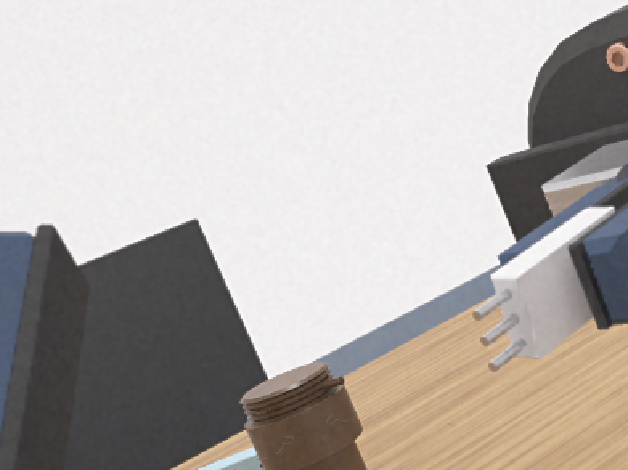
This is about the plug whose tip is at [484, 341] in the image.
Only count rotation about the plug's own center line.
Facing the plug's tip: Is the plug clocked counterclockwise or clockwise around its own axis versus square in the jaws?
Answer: Clockwise
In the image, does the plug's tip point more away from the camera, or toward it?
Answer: Toward
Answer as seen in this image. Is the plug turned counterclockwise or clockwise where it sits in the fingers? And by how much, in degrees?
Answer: 8° clockwise
